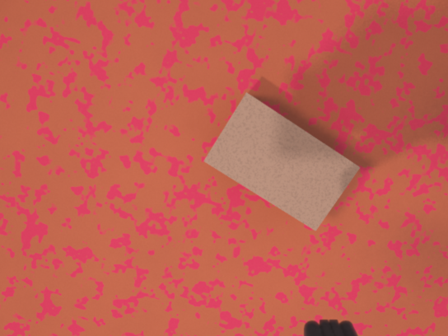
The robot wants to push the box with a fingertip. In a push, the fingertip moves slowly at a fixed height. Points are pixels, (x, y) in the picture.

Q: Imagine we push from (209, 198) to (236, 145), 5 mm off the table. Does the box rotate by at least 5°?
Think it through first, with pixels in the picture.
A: In the picture, it goes mostly up.
The center of mass is at (279, 159).
The push's line passes left of the center of mass.
Pushing up, left of the center of mass, turns it clockwise.
Answer: Yes
